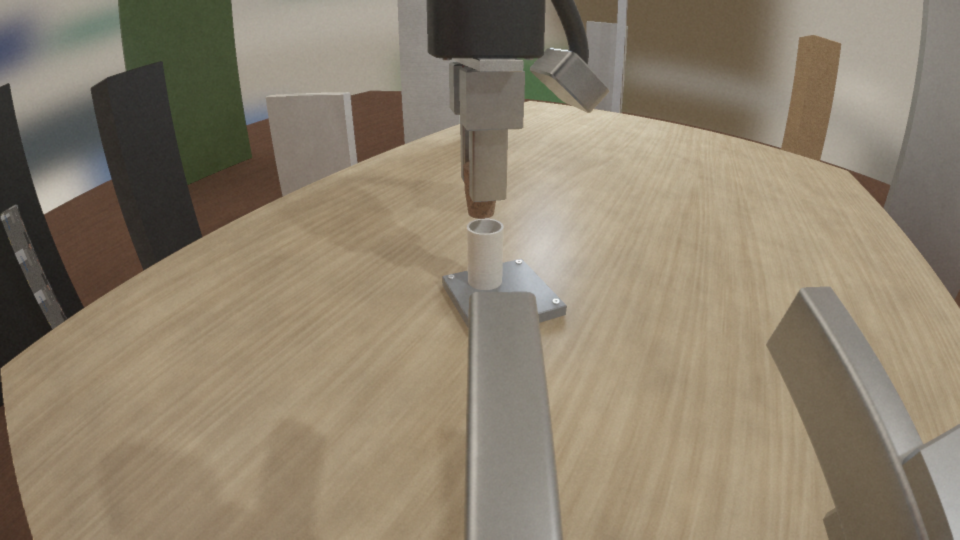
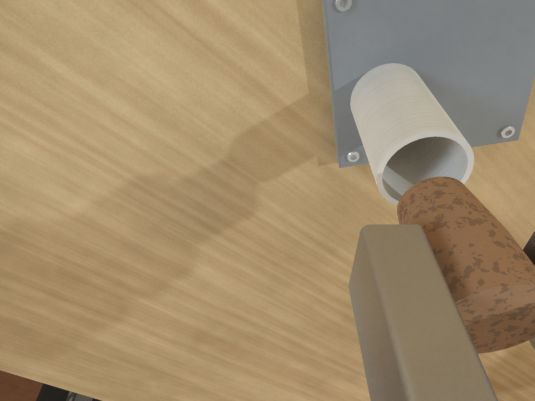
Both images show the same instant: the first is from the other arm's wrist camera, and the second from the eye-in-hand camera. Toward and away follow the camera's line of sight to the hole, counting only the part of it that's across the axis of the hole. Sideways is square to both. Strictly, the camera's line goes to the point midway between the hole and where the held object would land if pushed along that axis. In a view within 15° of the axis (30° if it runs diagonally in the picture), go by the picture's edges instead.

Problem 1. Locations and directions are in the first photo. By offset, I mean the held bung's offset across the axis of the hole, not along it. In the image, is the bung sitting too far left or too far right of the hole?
Left
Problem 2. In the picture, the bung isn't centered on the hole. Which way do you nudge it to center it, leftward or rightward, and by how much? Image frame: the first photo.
Rightward, 2.6 mm
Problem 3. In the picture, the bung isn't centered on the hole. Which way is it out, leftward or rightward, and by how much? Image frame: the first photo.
Leftward, 2.6 mm
